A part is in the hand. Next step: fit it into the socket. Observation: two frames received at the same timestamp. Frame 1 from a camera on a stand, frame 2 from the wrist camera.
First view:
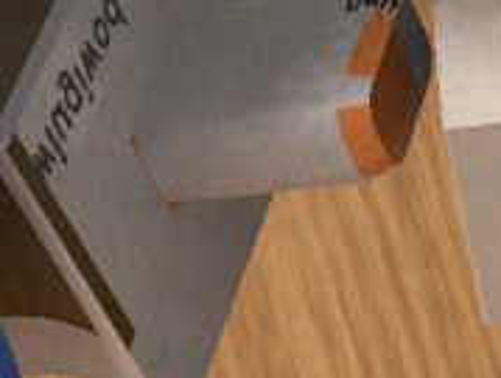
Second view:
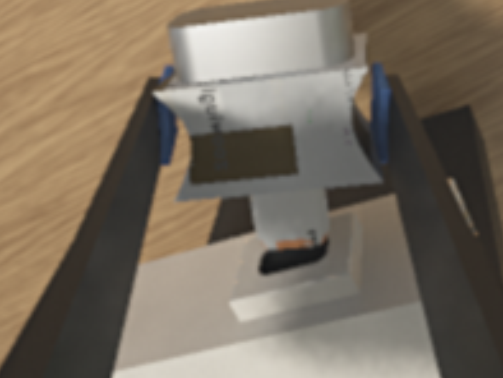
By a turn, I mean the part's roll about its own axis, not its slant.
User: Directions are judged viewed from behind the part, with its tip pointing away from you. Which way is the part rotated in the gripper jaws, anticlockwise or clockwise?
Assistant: clockwise

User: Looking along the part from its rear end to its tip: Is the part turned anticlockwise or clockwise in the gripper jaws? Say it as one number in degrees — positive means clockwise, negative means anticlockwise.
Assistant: 6
